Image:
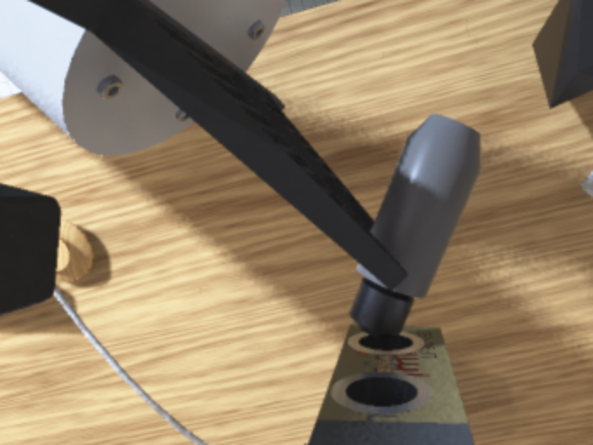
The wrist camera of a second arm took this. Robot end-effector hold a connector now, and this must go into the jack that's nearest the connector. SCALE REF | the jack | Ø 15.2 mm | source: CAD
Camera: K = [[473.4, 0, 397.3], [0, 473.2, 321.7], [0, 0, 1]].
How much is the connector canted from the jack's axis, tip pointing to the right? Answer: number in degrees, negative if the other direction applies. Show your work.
Tip at (372, 329)
50 mm back along its center line: (448, 143)
If it were straight, that would be at (375, 127)
The difference has a component of 73.9 px to the right
At about 4.22 px/mm, that's 73.9 / 4.22 = 17.5 mm
Its rear end leans asin(17.5 / 50) = 20° that way, so its tip points to the left
Answer: -20

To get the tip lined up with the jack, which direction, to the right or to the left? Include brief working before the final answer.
Tip at (372, 329), jack at (385, 341)
Gap along the axis ≈ 4.5 mm
Pushed straight in, it lands at (371, 345)
Its miss has a component of 14.0 px to the left
Scale that way ≈ 3.68 px/mm
Offset = 14.0 / 3.68 = 3.8 mm
Answer: right
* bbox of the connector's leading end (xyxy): [353, 320, 390, 338]
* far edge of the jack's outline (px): (385, 333)
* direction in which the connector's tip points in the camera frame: [-0.38, 0.89, 0.27]
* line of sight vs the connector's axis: 72°
